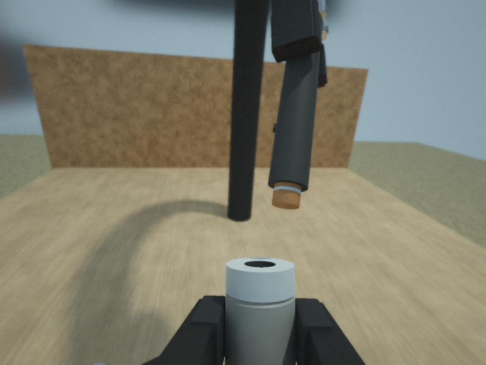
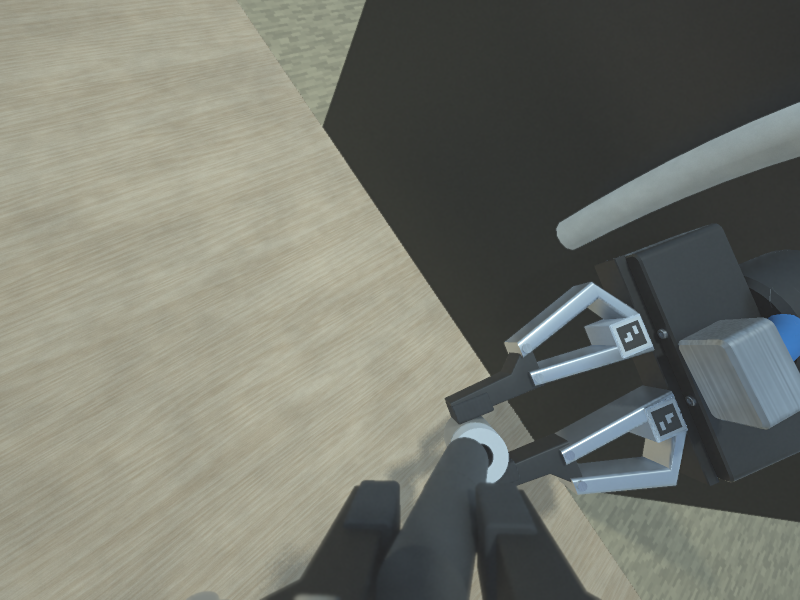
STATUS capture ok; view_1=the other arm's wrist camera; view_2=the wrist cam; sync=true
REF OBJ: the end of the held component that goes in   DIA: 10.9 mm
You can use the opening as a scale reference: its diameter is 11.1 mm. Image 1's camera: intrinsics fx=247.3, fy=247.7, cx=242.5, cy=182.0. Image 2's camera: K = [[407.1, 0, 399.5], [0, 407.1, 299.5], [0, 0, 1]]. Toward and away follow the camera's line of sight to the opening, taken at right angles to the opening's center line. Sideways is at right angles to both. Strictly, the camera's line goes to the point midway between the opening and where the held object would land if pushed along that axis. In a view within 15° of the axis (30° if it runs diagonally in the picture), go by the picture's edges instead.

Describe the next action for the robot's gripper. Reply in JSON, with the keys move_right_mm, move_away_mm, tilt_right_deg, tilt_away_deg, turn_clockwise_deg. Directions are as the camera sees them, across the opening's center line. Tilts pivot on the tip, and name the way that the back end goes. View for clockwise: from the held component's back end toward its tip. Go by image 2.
{"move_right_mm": 4.0, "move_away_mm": 10.6, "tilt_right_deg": 10, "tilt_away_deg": 10, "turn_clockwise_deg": 0}
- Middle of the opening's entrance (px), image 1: (259, 263)
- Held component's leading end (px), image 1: (285, 206)
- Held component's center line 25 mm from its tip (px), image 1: (292, 148)
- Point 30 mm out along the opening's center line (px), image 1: (259, 181)
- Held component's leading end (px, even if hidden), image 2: (467, 454)
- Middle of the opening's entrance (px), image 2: (480, 456)
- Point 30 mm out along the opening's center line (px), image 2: (495, 483)
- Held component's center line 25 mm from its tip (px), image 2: (461, 472)
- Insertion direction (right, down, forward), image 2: [0.01, 0.06, 1.00]
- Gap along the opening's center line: 2.10 cm
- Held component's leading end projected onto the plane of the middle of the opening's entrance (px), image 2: (460, 439)
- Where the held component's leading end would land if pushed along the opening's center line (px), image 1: (286, 261)
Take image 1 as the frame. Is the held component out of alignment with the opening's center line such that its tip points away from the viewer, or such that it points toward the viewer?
Toward
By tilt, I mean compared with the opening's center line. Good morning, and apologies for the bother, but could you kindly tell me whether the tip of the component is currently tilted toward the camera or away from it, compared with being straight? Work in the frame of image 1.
Toward
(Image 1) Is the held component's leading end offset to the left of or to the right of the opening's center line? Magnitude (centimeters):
Right, 0.97 cm
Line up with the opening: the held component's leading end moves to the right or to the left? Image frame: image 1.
Left
